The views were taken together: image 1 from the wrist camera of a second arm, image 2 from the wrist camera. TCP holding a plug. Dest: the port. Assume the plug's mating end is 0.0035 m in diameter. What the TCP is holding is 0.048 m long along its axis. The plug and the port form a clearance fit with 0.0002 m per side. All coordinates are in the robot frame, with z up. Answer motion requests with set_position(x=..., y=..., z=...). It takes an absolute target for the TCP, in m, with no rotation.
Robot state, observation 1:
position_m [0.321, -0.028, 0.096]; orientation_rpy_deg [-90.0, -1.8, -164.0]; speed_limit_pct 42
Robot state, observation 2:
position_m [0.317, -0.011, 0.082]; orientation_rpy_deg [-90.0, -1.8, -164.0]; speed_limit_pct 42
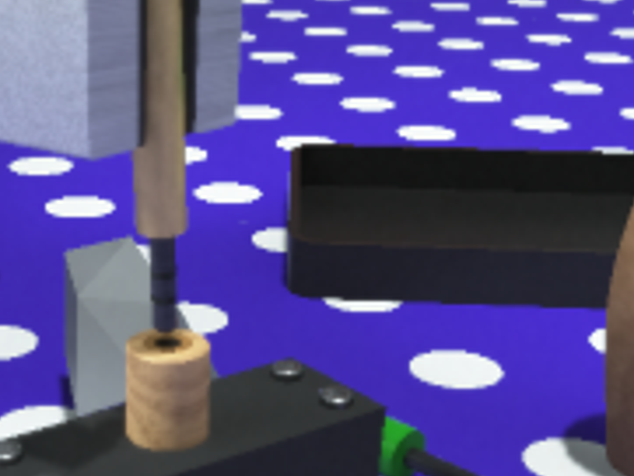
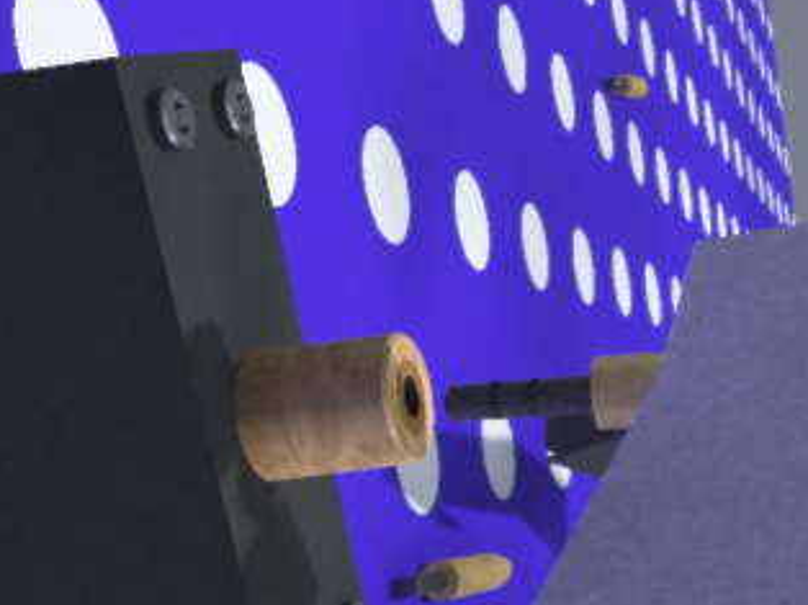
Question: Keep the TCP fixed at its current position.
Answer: set_position(x=0.317, y=-0.011, z=0.082)

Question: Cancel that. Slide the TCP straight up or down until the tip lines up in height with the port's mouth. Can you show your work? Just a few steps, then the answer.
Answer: Now at [0.317, -0.011, 0.082]
Move by [0.000, 0.000, -0.003]
x: 0.317 + 0.000 = 0.317
y: -0.011 + 0.000 = -0.011
z: 0.082 - 0.003 = 0.079
Answer: set_position(x=0.317, y=-0.011, z=0.079)

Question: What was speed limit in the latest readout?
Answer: 42%
